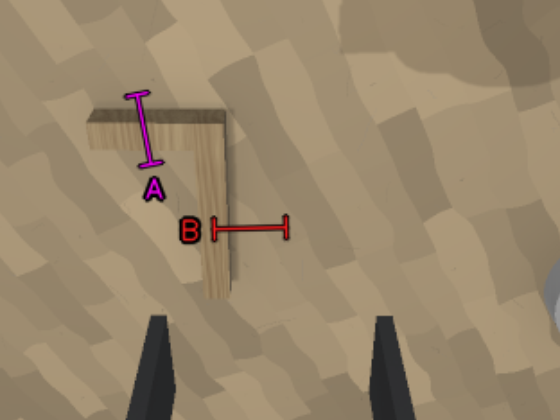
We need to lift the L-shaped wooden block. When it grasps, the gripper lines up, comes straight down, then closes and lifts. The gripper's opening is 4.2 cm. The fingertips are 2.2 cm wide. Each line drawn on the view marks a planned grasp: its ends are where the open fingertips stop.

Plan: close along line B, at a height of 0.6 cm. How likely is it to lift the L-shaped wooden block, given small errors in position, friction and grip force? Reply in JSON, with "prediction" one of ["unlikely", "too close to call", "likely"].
{"prediction": "unlikely"}
